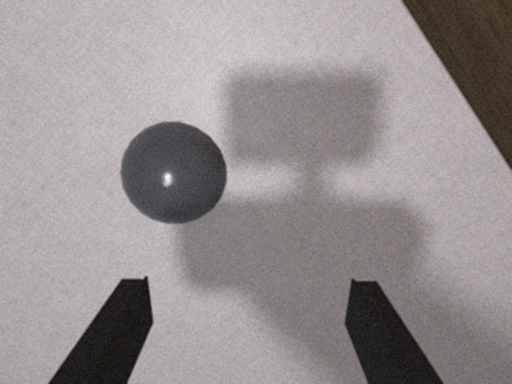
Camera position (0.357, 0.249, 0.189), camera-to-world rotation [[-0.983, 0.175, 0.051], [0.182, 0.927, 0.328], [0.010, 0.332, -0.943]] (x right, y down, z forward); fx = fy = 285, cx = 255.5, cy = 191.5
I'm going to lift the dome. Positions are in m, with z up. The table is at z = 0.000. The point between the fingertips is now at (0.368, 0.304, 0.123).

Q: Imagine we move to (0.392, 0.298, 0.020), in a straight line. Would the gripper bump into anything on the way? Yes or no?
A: Yes
